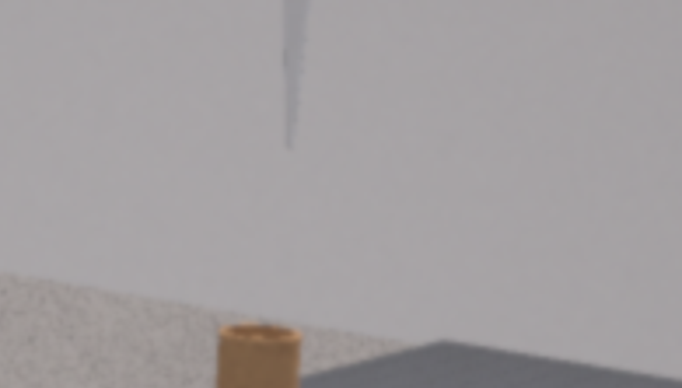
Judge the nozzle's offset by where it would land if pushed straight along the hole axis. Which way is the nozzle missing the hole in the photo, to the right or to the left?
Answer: It's missing it to the right.
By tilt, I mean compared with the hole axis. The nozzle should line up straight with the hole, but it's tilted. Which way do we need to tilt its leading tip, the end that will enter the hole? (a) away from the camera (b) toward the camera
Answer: a
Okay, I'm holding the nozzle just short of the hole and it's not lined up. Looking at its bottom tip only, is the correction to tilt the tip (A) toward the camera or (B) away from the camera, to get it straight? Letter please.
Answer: B
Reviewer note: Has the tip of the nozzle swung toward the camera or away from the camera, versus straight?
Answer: The tip has swung 21° toward the camera.
